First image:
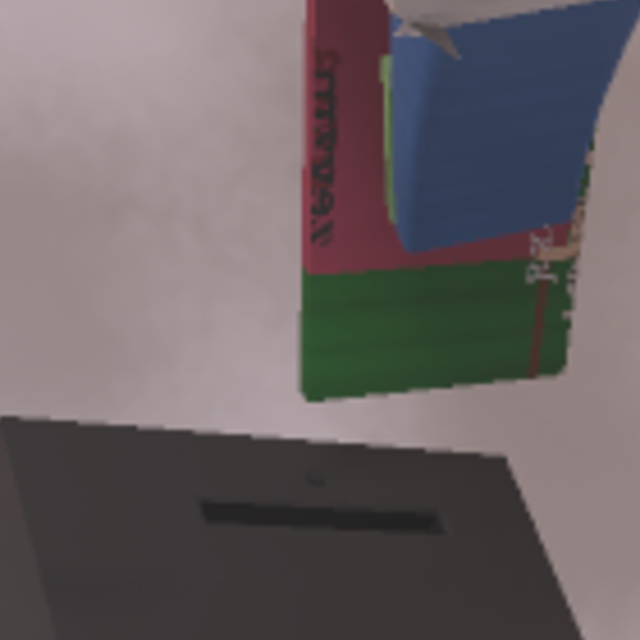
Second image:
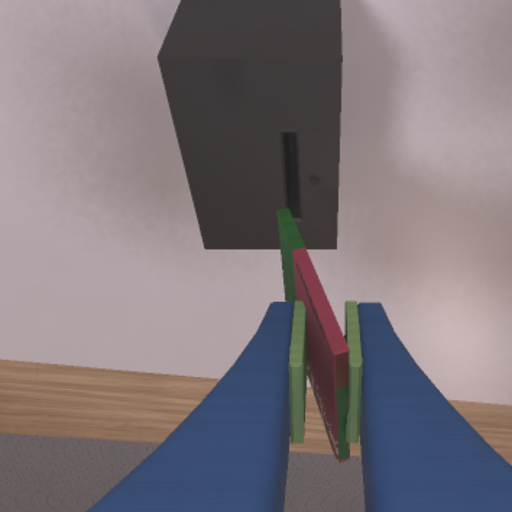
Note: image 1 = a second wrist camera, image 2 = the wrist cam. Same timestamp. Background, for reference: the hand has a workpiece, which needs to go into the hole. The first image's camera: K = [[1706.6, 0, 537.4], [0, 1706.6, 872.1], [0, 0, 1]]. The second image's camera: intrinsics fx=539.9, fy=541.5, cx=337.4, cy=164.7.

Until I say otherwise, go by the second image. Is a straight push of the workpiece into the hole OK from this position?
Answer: Not yet. Tilt the workpiece's tail end 16.2° to the left and 14.7° further from the camera, pivoting on its leading end. Move the workpiece 3.9 mm nearer to the camera. Then slide it straight in.
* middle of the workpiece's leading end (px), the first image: [435, 384]
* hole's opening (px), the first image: [329, 514]
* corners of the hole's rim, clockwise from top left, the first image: [201, 497], [440, 510], [448, 530], [208, 518]
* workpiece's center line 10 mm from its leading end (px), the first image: [443, 273]
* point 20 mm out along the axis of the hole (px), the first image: [407, 353]
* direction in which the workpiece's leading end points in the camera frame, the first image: [-0.11, 0.73, 0.67]
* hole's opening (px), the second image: [291, 180]
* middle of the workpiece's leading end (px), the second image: [287, 261]
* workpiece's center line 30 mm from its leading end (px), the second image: [338, 399]
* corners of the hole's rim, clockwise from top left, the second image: [282, 134], [296, 134], [300, 220], [288, 220]
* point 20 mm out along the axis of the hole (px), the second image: [286, 262]
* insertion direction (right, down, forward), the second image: [-0.01, -0.69, 0.72]
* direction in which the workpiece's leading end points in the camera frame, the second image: [-0.31, -0.49, 0.81]
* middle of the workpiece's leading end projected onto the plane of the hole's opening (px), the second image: [291, 193]
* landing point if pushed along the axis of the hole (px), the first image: [367, 517]
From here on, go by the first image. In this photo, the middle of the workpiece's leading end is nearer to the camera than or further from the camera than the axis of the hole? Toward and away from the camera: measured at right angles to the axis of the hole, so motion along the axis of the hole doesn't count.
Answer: further
